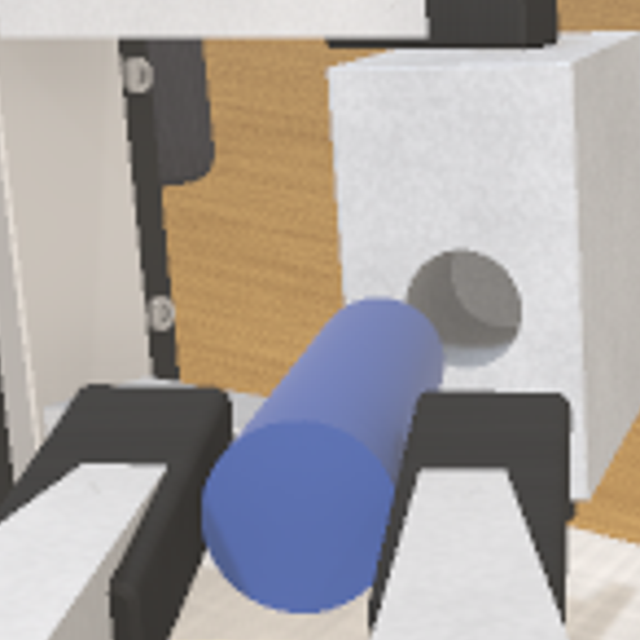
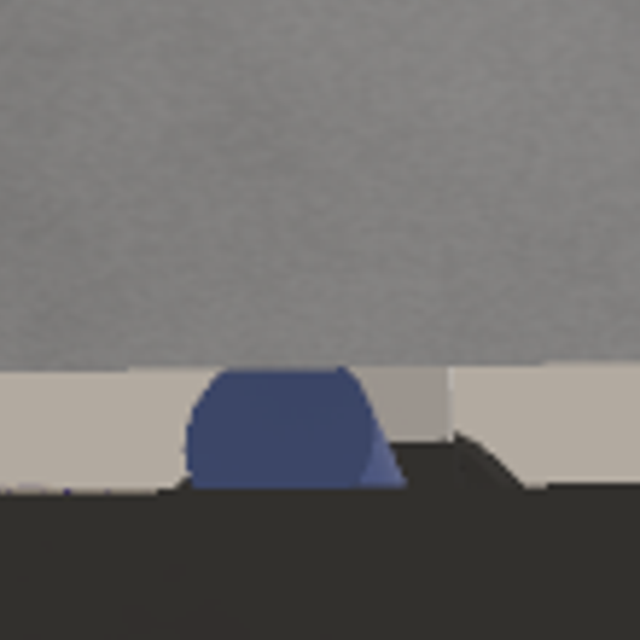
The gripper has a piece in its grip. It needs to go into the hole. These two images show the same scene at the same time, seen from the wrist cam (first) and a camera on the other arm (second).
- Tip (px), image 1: [379, 362]
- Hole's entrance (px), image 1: [463, 309]
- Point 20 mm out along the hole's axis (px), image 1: [414, 352]
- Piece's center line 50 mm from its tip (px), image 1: [320, 478]
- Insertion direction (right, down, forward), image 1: [0.16, -0.29, 0.94]
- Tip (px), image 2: [279, 437]
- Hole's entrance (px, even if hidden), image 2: [234, 170]
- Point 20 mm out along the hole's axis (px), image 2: [269, 364]
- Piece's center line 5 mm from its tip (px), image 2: [293, 463]
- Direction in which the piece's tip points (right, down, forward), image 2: [-0.06, -0.51, -0.86]
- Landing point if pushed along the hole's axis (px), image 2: [235, 199]
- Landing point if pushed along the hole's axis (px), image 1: [445, 307]
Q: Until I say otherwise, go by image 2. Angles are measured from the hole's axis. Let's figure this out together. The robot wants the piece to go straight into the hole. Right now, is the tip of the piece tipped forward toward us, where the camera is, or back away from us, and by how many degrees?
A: Forward toward us, 10.1 degrees.
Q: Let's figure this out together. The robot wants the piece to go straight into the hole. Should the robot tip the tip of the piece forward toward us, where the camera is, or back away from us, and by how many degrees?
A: Back away from us, 10.1 degrees.
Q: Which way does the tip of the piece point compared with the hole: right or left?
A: Left
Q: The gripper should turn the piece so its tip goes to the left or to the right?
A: So the tip goes to the right.
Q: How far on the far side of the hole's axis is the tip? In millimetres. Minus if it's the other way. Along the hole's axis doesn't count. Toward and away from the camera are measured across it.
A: -1.9
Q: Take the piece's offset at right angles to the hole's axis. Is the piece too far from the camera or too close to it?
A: Too close to the camera, by 1.9 mm.
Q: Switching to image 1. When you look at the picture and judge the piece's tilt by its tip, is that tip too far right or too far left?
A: The tip is too far left.
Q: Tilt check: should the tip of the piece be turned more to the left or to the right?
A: right
